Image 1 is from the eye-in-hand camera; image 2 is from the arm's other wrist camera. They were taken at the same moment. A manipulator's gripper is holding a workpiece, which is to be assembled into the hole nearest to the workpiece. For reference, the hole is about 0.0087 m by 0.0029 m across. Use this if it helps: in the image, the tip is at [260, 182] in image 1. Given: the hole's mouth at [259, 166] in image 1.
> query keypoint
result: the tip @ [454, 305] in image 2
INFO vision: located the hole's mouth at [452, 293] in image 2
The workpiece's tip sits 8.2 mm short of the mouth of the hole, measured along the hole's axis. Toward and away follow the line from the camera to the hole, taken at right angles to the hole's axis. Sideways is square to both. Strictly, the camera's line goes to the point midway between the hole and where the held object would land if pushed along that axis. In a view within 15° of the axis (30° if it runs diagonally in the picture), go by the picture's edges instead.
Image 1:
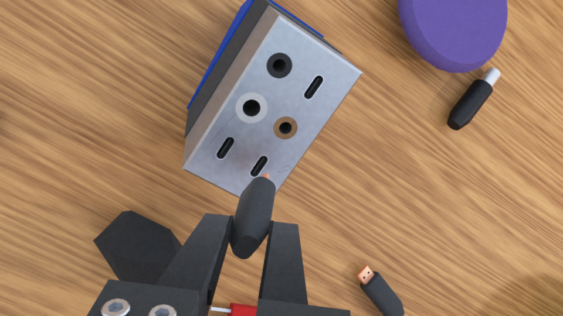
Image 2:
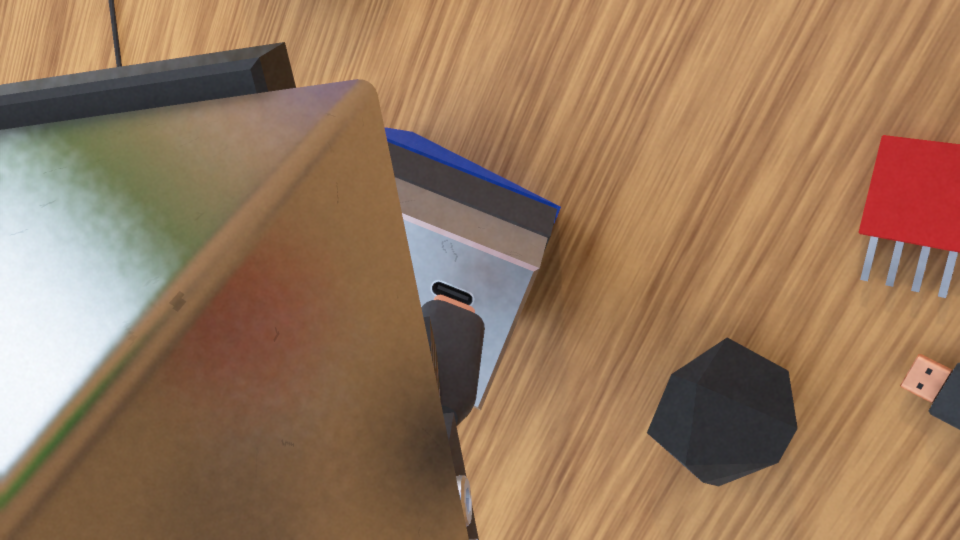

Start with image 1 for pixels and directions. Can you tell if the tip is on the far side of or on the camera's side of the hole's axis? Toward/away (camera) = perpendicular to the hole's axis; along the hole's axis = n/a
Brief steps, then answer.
Image 1: tip at [260, 182], hole at [259, 166]
Image 2: tip at [454, 305], hole at [452, 293]
Let g be the gap along the axis, d the offset away from image 1's camera, and s the offset to the right in image 1
s ≈ -0.6 mm
In image 1 it looks 5.1 mm out along the axis: 0.43 g + 0.9 d = 5.1
In image 2 it looks 1.6 mm out along the axis: 0.32 g - 0.76 d - 0.56 s = 1.6
Solving: g = 8.2 mm, d = 1.8 mm
=> far side

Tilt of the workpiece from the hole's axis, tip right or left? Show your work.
Tip at [260, 182]
30 mm back along its center line: [248, 234]
If it were straight, that would be at [271, 232]
The difference has a component of 22.4 px left
At about 3.7 px/mm, that's 22.4 / 3.7 = 6.1 mm
Its tail end leans asin(6.1 / 30) = 12° that way, so its tip points right
=> right

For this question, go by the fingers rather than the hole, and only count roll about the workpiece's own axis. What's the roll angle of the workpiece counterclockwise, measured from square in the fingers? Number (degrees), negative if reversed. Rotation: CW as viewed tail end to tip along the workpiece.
-31
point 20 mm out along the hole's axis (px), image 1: [265, 194]
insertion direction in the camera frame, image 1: [-0.13, -0.41, 0.90]
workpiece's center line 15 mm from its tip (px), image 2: [446, 345]
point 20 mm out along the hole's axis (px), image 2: [433, 324]
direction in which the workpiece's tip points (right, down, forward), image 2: [0.07, -0.43, 0.90]
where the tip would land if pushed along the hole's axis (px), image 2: [461, 293]
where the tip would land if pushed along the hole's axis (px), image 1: [258, 171]

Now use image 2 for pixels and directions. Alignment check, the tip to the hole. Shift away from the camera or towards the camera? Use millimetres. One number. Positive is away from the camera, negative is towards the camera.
1.1

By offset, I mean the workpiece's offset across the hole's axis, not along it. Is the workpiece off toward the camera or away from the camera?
toward the camera
